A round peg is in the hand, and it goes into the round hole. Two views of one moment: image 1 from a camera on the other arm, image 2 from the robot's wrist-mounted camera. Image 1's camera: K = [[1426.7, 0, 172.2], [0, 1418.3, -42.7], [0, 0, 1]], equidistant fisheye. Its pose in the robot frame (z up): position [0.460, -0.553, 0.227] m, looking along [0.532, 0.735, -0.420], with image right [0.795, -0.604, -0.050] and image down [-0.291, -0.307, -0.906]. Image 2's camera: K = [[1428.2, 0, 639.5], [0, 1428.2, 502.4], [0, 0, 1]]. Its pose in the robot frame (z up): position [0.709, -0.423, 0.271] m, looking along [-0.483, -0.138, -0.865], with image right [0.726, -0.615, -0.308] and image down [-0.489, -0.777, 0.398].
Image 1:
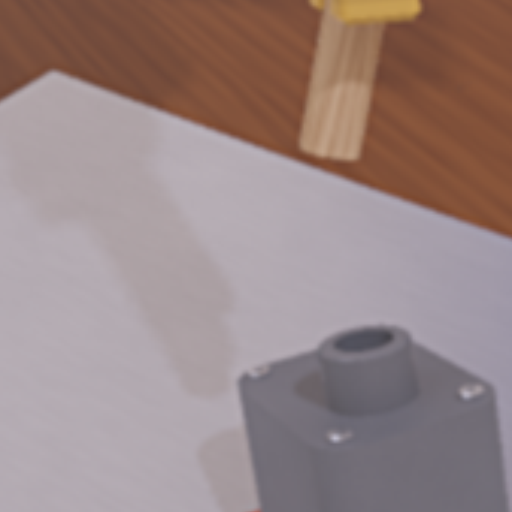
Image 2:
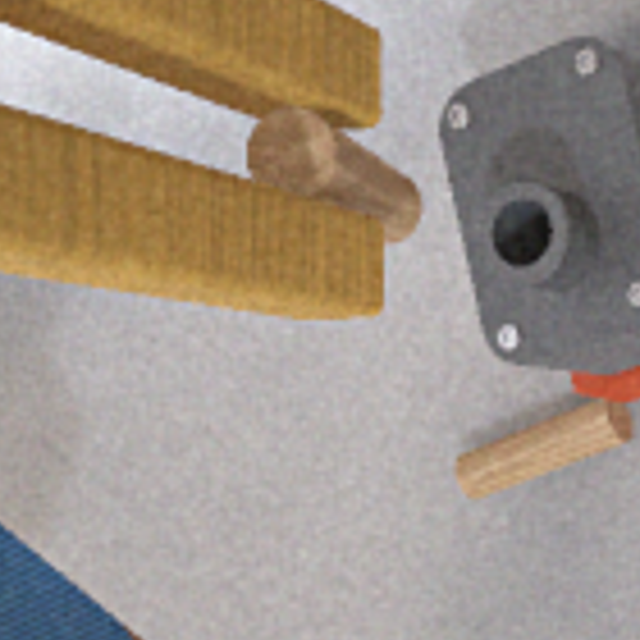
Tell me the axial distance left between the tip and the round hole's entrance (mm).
37.1
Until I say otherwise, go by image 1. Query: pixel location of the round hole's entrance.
(363, 340)
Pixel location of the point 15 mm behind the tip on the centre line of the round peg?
(344, 69)
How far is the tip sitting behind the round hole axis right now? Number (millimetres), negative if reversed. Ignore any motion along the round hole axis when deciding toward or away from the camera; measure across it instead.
-1.6
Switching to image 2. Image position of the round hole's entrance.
(521, 232)
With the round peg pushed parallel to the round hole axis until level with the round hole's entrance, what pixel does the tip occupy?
(516, 242)
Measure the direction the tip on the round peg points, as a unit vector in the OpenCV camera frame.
[0.10, -0.05, 0.99]
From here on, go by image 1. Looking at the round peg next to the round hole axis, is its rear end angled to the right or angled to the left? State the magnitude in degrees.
20 deg right
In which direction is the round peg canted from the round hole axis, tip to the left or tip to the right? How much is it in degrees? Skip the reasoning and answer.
20 deg left
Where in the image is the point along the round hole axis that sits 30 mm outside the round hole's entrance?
(339, 187)
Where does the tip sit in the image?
(328, 151)
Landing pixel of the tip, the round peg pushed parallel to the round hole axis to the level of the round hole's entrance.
(359, 344)
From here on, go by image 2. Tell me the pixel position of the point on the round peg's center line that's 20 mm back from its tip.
(343, 183)
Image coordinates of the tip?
(385, 207)
